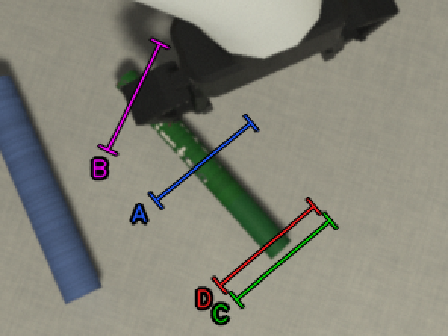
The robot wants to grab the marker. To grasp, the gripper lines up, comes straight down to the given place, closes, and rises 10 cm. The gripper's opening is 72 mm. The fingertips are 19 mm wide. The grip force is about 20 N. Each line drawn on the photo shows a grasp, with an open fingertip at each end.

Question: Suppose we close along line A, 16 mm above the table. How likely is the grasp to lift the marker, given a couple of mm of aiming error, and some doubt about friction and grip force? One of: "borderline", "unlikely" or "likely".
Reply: unlikely
